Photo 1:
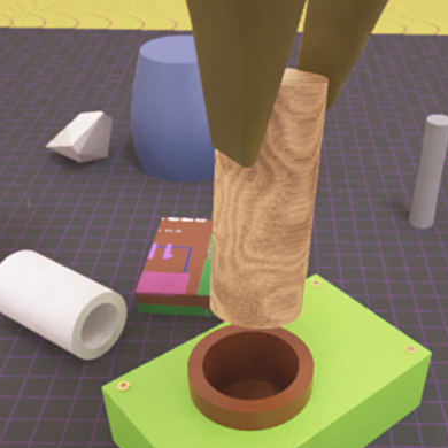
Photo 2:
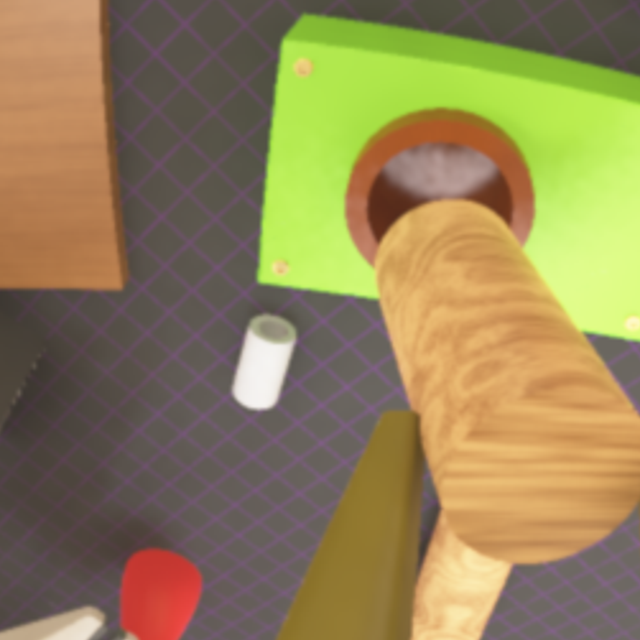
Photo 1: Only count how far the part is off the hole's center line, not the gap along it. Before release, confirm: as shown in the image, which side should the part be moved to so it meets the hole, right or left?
Left

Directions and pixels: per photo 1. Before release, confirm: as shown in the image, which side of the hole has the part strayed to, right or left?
Right

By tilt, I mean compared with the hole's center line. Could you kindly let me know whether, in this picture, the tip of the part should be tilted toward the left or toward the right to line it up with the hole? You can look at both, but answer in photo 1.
The tip should be tilted toward the right.

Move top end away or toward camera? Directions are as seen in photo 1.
toward

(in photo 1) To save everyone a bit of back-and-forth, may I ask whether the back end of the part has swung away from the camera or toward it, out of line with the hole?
Away

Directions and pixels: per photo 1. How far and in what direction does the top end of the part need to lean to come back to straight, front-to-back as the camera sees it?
11° toward the camera
